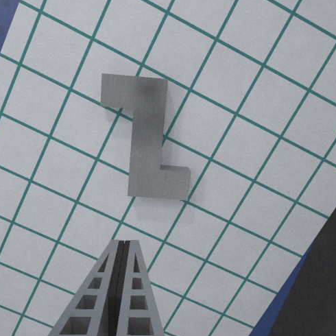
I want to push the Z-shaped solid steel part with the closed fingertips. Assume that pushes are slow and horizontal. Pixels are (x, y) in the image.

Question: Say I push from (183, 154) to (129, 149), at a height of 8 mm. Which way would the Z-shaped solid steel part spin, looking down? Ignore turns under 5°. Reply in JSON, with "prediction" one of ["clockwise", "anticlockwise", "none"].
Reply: {"prediction": "clockwise"}
